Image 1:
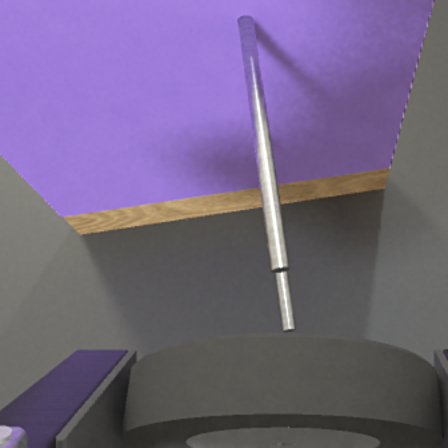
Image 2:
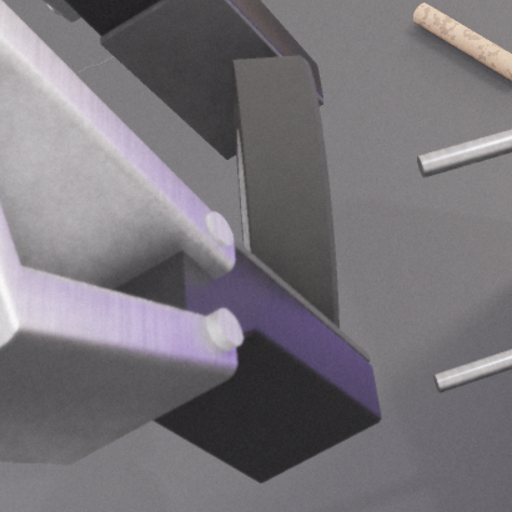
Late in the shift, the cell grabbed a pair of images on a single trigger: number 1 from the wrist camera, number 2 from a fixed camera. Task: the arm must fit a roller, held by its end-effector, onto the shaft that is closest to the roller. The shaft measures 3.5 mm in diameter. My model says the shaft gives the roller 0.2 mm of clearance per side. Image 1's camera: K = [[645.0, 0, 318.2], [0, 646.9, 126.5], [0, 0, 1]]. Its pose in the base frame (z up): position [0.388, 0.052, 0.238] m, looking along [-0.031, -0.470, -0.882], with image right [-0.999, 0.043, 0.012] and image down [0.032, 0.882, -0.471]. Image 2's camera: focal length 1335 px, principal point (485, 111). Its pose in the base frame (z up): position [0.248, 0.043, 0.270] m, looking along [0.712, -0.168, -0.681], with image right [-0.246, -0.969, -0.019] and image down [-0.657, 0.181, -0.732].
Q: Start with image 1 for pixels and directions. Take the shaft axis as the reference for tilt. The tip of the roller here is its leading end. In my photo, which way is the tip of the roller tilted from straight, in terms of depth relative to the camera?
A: Away from the camera
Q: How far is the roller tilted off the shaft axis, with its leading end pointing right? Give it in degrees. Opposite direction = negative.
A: 9.5
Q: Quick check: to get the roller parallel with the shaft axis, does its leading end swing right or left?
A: Left
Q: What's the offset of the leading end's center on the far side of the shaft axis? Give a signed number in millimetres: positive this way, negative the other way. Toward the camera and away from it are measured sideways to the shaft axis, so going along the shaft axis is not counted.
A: 8.9
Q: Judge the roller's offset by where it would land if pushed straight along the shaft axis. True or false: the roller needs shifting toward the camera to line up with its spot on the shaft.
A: True
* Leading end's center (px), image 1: (285, 375)
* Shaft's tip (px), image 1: (280, 270)
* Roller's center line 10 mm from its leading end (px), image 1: (283, 436)
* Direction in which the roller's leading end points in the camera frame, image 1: [0.00, -0.83, 0.56]
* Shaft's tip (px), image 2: (420, 167)
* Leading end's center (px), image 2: (318, 228)
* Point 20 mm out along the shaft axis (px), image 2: (295, 202)
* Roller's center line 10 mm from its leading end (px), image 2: (254, 234)
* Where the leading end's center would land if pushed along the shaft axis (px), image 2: (419, 198)
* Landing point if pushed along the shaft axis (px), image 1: (273, 284)
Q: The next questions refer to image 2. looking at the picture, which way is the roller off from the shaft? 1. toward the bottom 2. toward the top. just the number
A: 1
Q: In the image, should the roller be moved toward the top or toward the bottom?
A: Top
